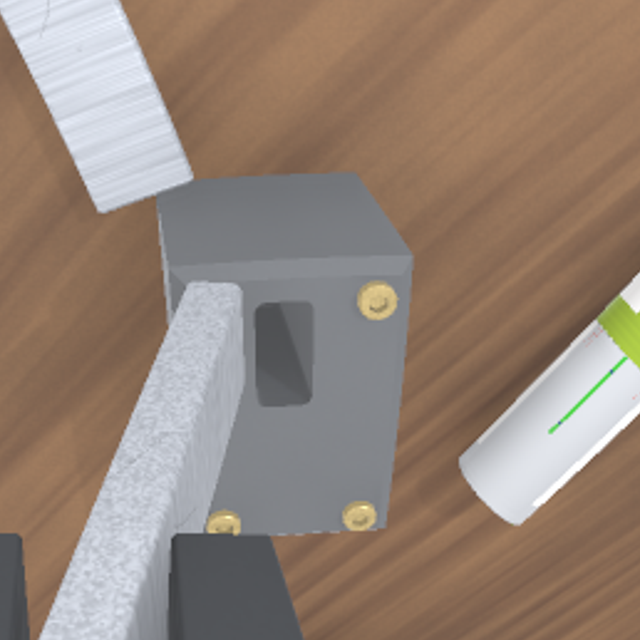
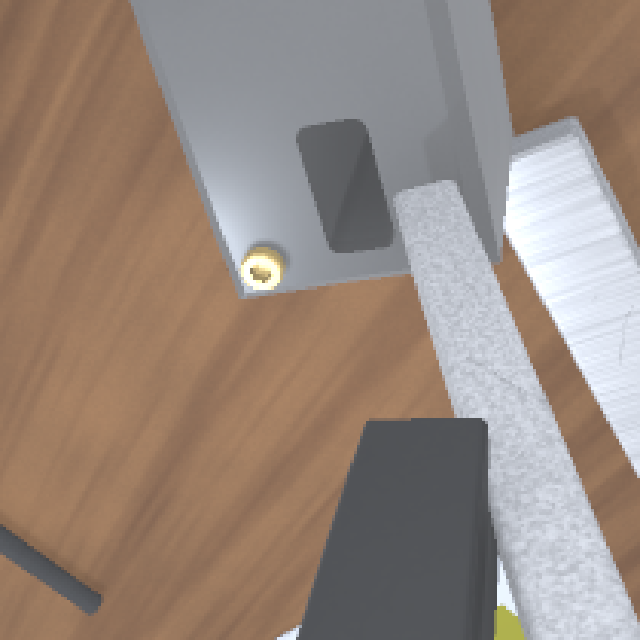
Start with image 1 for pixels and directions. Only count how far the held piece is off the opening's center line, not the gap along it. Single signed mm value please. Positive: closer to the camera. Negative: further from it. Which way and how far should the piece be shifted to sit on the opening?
-8.4
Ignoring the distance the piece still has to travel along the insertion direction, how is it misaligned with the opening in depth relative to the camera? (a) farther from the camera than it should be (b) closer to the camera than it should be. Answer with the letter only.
b
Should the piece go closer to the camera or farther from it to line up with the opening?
Farther
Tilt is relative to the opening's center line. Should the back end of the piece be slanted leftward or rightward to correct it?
It should be slanted rightward.
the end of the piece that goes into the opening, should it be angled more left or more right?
left
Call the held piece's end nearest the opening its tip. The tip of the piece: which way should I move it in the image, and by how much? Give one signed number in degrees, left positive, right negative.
16°
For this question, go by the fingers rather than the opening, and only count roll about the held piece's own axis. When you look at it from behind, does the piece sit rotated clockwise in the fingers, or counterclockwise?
counterclockwise
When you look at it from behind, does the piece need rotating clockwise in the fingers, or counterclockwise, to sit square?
clockwise
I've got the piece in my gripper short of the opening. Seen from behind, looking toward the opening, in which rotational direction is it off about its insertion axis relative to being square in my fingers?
Counter-clockwise
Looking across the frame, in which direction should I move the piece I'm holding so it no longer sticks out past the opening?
To the right.
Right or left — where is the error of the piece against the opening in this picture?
Left
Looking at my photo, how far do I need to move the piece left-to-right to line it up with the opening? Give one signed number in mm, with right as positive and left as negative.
+8.0 mm
